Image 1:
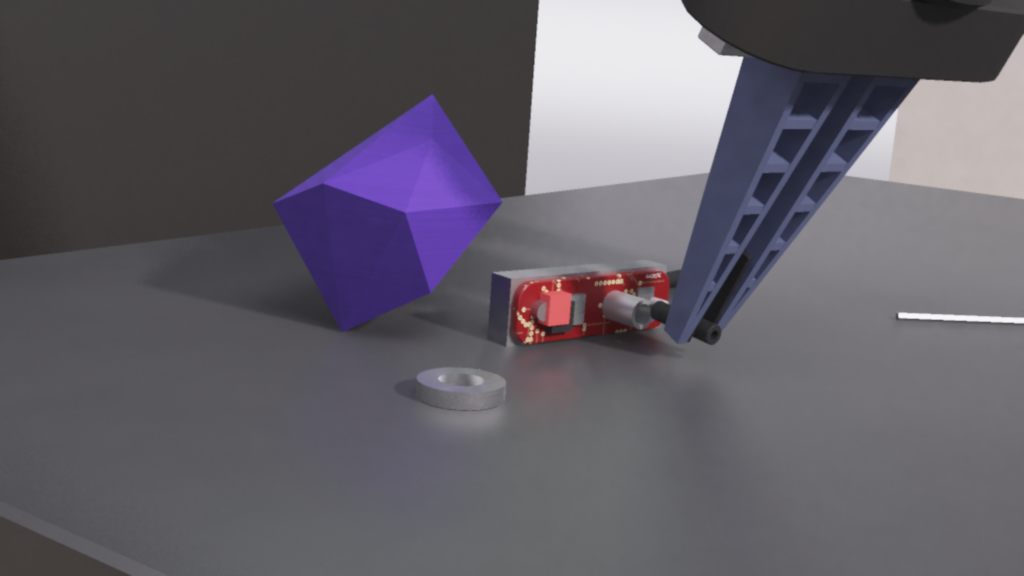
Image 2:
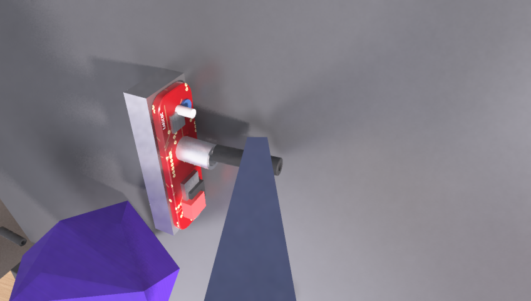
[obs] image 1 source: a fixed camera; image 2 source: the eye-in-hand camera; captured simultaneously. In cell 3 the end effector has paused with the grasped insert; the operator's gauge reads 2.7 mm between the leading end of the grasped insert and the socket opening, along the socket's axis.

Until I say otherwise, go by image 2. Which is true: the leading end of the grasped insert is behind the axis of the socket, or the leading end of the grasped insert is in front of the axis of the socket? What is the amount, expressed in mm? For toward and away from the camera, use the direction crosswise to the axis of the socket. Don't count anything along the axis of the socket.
4.3 mm in front
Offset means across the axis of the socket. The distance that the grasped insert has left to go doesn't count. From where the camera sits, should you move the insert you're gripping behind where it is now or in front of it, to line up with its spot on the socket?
Behind
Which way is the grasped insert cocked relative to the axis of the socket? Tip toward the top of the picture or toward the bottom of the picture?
Down
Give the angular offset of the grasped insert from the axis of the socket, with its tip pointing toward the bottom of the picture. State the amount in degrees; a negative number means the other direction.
+4
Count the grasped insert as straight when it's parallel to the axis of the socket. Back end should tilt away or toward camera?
toward
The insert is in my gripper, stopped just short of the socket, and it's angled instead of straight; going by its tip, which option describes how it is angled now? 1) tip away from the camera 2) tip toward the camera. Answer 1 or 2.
2
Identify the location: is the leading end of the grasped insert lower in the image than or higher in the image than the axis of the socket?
Higher
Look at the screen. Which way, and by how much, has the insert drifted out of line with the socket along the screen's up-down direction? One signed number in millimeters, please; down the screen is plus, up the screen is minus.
-2.1 mm
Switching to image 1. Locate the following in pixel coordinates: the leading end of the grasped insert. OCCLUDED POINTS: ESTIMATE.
x=657, y=310
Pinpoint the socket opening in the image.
x=642, y=314
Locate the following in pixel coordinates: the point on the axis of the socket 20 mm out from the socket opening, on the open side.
x=683, y=327
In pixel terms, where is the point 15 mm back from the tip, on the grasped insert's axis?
x=688, y=323
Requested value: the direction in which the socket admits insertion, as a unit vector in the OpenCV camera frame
[-0.62, -0.20, 0.76]
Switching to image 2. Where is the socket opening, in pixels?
x=213, y=157
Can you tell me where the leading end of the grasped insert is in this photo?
x=216, y=152
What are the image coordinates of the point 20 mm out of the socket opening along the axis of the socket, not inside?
x=256, y=170
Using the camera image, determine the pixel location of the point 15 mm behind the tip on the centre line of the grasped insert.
x=250, y=160
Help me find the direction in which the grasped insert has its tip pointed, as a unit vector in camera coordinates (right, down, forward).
[-0.94, -0.20, 0.29]
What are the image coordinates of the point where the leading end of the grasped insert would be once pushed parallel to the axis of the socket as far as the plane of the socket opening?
x=210, y=151
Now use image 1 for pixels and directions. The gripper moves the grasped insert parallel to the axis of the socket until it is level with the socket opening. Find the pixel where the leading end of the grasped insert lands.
x=652, y=308
